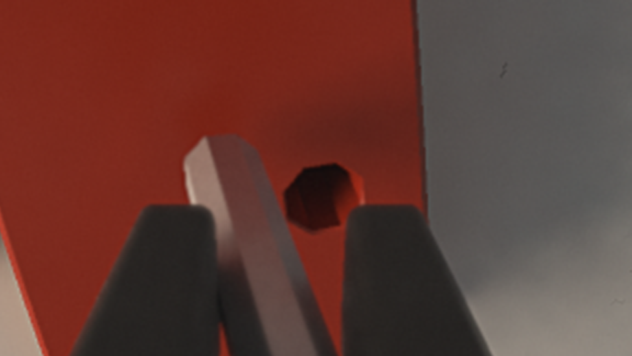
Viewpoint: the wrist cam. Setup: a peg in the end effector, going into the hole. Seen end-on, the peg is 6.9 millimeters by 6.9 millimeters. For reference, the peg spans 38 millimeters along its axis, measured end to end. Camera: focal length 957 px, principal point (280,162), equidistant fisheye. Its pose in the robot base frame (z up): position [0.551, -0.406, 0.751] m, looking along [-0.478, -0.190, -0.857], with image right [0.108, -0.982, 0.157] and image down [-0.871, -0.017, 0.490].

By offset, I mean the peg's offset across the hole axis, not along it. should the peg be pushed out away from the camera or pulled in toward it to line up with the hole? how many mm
pushed out away from the camera, 10.2 mm
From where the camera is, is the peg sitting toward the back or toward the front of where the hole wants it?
front
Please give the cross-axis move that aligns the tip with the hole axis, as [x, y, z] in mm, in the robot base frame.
[-6.6, -11.8, 0.0]
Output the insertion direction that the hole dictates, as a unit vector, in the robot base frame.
[0.00, 0.00, -1.00]
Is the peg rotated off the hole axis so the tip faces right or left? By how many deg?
3° left
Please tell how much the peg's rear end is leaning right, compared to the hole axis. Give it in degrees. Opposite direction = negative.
3
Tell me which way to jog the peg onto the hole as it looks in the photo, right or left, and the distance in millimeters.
Right, 8.8 millimeters
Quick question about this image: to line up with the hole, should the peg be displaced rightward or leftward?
It should be displaced rightward.
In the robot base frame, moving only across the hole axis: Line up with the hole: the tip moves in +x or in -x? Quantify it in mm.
6.6 mm -x
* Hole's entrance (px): (324,199)
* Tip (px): (222,167)
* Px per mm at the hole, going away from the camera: 8.0
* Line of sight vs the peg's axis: 31°
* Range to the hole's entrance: 10.0 cm
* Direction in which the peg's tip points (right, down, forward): [-0.21, -0.48, 0.85]
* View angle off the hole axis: 34°
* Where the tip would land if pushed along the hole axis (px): (216,141)
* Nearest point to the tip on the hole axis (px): (334,226)
